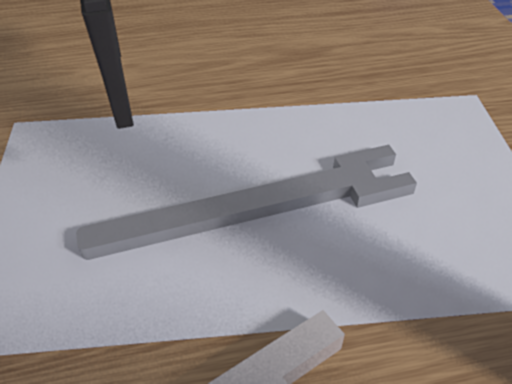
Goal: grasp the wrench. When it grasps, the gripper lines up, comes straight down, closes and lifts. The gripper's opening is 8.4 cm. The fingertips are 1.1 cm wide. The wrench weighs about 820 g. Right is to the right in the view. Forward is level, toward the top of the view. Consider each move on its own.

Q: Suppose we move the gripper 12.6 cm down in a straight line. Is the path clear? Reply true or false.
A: false

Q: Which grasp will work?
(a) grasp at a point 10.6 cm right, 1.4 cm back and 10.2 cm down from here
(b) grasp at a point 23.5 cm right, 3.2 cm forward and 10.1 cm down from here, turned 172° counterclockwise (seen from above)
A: (a)

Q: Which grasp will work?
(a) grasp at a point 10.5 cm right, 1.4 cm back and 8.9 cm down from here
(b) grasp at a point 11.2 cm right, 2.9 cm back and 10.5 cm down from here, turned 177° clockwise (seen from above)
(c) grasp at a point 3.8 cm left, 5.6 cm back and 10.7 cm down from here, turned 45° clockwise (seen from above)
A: (b)

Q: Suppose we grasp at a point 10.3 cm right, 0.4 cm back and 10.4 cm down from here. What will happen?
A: It's held firmly, and lifts cleanly.

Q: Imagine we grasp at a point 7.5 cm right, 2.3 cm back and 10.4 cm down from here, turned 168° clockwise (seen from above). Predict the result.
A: It swings in the fingers, since they grip too far from its center of mass.

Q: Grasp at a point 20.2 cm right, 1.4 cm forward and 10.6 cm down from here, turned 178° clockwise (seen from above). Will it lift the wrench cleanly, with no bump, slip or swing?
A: No.

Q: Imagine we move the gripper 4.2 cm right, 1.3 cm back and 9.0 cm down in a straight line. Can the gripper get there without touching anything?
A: Yes

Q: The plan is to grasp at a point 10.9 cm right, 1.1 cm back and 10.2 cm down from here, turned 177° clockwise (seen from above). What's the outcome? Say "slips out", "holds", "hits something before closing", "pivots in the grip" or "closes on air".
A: holds
